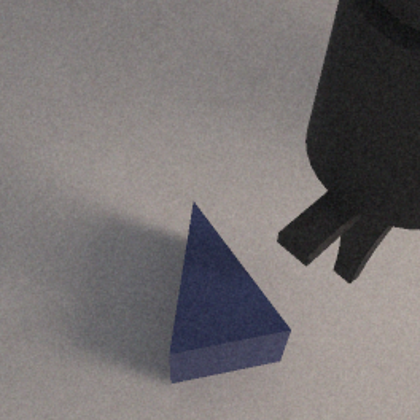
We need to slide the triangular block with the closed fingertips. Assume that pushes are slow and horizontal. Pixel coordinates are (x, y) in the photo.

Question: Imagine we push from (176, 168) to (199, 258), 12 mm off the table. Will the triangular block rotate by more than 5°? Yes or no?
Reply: No
